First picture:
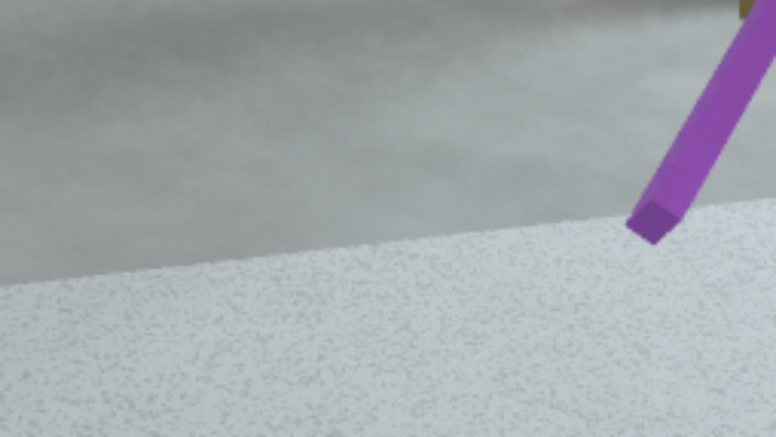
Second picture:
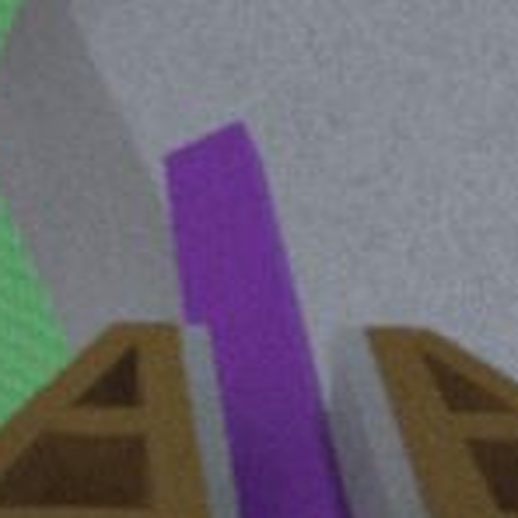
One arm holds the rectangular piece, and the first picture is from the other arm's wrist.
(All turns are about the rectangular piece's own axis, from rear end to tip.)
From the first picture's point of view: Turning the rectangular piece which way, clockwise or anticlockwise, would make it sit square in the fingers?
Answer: anticlockwise
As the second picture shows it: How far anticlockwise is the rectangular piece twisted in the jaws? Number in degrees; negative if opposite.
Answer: +29
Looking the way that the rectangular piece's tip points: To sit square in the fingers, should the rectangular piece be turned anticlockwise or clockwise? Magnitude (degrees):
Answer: clockwise, 29°
